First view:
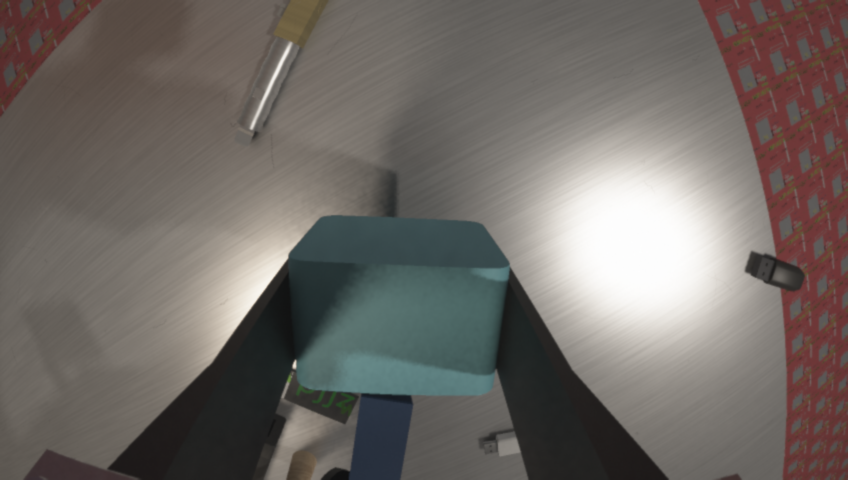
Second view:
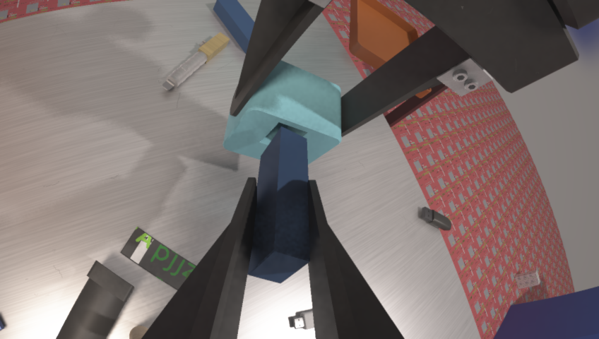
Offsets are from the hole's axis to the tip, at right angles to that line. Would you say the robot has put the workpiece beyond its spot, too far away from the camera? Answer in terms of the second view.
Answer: No
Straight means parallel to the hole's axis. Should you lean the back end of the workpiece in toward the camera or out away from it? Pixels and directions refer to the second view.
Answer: away
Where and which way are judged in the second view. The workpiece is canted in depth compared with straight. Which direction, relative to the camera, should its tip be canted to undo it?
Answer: Toward the camera
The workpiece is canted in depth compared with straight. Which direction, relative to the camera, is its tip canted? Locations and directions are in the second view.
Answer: Away from the camera
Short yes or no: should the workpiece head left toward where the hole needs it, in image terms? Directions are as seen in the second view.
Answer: Yes
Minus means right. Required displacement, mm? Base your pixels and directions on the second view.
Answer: 0.8 mm
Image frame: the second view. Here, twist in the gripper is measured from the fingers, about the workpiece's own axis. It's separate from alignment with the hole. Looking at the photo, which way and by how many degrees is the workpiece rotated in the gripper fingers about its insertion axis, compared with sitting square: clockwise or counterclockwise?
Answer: clockwise, 28°
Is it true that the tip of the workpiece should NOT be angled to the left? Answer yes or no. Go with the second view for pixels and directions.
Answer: yes
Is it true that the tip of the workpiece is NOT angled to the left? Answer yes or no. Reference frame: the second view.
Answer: no
